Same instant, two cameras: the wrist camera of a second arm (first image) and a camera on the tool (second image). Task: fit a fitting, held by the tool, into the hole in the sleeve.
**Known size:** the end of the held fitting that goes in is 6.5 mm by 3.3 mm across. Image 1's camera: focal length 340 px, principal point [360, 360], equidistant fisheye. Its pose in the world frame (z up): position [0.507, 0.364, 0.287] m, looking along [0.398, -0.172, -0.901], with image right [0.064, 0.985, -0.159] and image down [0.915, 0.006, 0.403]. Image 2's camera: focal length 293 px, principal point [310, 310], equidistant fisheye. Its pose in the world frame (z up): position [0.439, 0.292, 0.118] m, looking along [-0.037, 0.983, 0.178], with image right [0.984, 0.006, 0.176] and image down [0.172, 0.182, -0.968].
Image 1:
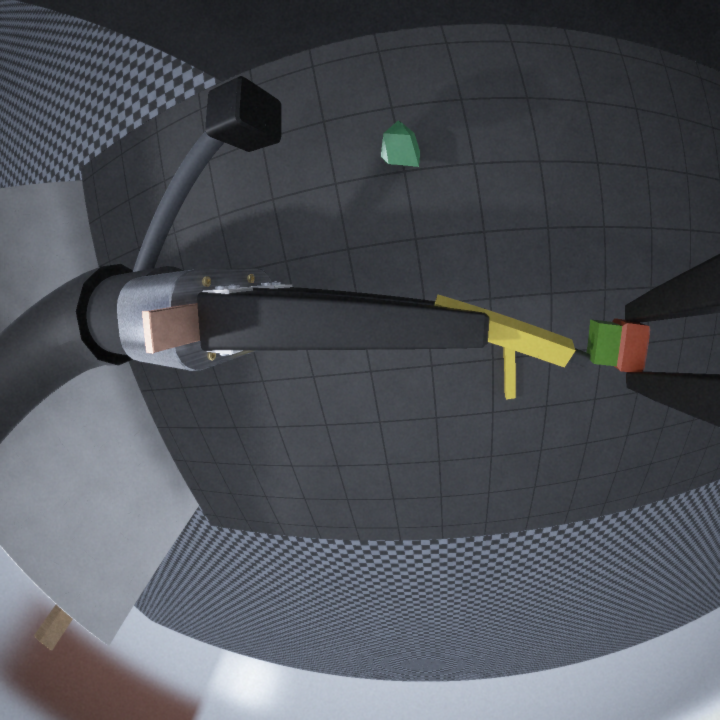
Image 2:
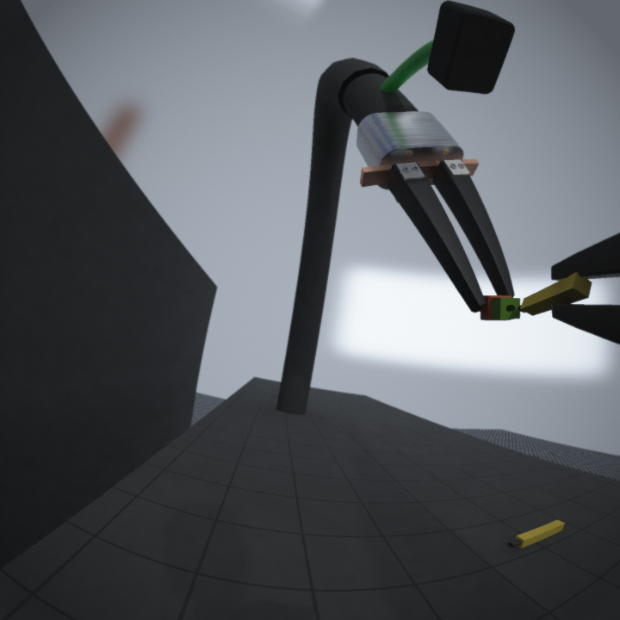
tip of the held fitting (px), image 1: [586, 360]
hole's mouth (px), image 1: [592, 340]
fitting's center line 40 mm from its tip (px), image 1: [502, 330]
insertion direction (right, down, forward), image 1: [0.93, 0.09, -0.36]
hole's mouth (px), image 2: [510, 308]
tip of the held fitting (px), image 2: [522, 309]
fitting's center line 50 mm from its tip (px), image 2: [562, 293]
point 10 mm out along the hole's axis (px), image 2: [520, 308]
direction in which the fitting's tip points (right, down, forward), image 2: [0.29, 0.14, 0.95]
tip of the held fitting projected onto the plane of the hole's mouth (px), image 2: [520, 309]
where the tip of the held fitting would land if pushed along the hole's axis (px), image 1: [589, 360]
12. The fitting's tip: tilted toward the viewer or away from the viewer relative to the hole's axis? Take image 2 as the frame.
away
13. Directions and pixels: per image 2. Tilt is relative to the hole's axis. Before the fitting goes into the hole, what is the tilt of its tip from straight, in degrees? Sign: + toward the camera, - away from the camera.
-14.8°
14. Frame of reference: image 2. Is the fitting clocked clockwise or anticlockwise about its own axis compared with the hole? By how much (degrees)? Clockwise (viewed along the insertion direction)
clockwise, 26.1°
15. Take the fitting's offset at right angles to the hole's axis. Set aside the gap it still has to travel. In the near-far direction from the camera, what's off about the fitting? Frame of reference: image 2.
It's too far from the camera.
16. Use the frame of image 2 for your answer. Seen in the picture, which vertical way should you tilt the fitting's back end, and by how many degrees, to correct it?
Down, 9.1°
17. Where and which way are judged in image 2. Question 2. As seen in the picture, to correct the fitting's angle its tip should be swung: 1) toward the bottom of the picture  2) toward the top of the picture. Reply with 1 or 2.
2
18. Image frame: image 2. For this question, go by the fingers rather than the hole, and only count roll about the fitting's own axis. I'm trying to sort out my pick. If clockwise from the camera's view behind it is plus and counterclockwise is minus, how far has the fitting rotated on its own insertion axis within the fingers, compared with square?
24.9°
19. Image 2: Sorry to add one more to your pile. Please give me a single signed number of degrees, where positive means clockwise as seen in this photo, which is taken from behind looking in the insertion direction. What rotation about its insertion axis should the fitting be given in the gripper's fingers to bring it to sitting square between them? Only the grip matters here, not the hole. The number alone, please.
-24.9
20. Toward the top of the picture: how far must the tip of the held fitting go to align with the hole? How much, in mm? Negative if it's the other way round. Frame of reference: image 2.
0.3
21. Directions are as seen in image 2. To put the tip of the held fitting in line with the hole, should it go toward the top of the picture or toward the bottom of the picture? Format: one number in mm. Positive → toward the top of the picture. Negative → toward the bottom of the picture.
0.3
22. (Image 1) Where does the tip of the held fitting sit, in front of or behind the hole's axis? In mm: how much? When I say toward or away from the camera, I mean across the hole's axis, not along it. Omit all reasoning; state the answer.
behind, 2.0 mm
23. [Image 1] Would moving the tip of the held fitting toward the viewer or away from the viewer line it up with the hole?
toward
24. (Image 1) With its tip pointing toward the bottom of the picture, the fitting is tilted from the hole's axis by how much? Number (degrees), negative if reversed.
12.4
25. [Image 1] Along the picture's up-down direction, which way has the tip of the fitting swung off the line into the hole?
Downward
